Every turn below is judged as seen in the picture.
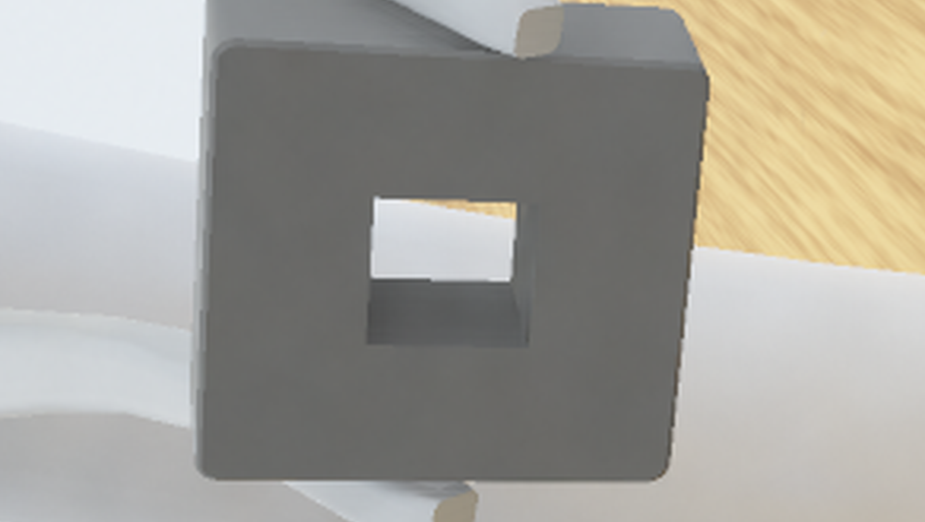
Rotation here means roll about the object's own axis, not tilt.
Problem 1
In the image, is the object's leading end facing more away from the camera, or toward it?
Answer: Toward
